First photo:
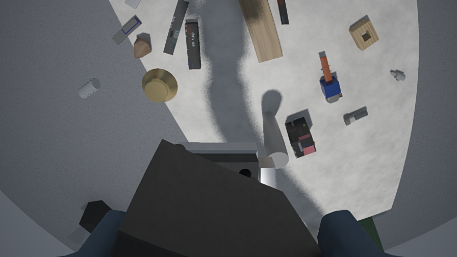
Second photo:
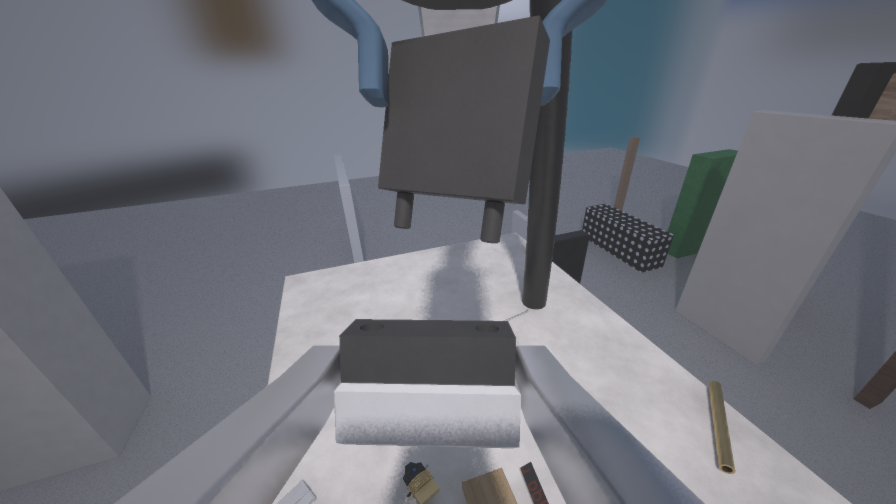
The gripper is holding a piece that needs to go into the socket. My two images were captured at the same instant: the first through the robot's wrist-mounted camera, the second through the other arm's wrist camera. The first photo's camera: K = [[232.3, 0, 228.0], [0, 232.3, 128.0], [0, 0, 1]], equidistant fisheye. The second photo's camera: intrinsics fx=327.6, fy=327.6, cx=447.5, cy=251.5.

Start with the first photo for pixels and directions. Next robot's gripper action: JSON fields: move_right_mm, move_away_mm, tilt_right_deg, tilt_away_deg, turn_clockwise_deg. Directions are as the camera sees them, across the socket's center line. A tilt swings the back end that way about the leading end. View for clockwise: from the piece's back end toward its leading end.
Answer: {"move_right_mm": -0.9, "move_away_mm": 16.4, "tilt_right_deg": -7, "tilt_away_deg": 1, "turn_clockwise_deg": -28}
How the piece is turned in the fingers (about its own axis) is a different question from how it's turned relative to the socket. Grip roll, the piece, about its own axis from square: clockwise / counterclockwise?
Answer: clockwise
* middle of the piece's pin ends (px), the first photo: [216, 167]
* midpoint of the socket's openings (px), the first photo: [213, 174]
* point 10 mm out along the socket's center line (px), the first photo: [212, 182]
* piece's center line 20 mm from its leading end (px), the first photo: [220, 190]
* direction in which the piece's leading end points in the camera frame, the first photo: [-0.12, -0.25, 0.96]
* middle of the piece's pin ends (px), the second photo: [442, 234]
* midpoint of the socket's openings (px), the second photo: [429, 327]
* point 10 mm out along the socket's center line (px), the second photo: [429, 295]
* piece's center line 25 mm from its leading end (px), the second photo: [451, 160]
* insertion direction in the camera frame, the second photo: [0.00, 0.99, 0.11]
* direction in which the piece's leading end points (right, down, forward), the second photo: [-0.12, 0.99, 0.12]
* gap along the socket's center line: 27 mm
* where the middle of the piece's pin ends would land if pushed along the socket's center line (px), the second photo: [442, 312]
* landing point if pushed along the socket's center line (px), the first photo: [219, 147]
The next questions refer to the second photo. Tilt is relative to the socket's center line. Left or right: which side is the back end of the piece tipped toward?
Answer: Right
